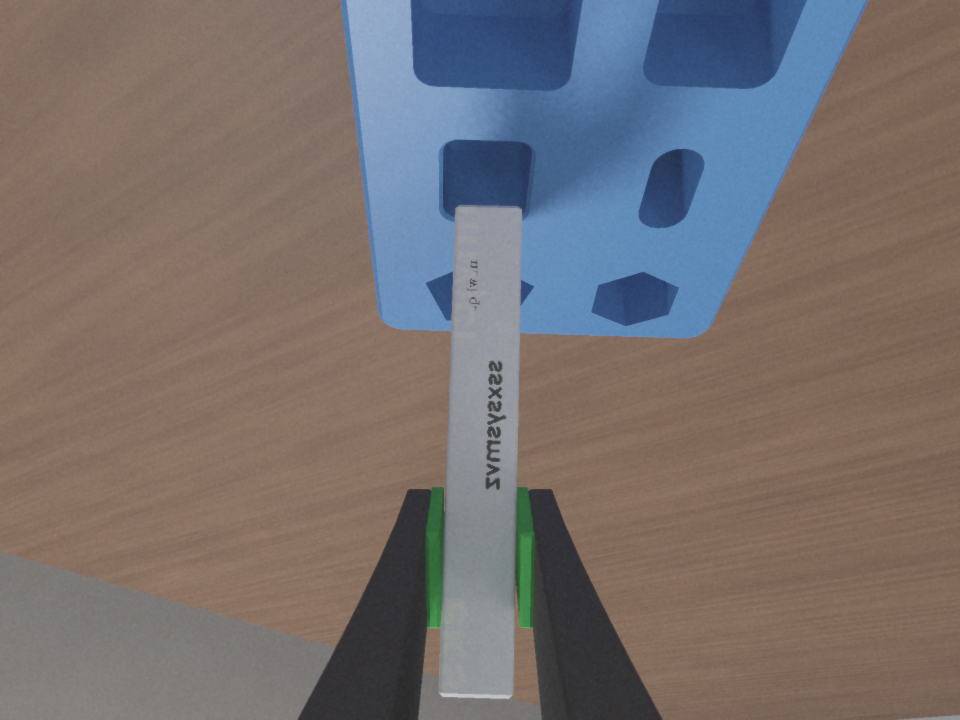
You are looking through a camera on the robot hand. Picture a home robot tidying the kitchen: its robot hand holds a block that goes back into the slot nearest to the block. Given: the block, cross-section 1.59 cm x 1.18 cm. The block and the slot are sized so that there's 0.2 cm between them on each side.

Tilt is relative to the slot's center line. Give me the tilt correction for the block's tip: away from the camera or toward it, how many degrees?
Away from the camera, 21°
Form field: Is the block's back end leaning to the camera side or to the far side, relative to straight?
The back end leans 21° to the far side.
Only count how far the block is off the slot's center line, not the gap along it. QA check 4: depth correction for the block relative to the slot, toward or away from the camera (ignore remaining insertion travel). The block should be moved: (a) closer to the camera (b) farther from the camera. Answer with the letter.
a
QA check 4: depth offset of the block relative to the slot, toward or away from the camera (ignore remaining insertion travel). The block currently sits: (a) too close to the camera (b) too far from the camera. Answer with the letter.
b
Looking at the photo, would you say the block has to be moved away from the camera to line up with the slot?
No
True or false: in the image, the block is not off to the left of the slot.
True
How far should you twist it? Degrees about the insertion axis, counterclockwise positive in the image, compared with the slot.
-2
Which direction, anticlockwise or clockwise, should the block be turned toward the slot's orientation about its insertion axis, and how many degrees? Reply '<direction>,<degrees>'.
clockwise,2
